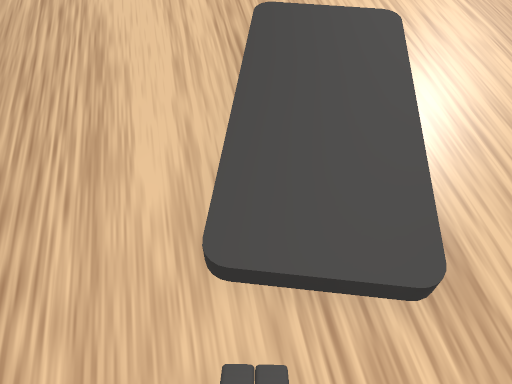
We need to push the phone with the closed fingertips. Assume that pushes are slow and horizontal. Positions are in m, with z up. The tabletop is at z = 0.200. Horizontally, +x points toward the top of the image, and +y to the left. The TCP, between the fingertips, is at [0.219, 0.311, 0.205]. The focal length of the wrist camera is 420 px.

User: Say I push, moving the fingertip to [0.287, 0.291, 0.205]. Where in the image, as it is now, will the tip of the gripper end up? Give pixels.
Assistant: [309, 177]

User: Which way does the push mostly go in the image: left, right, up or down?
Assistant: up

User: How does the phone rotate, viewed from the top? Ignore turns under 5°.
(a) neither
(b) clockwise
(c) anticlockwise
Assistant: a
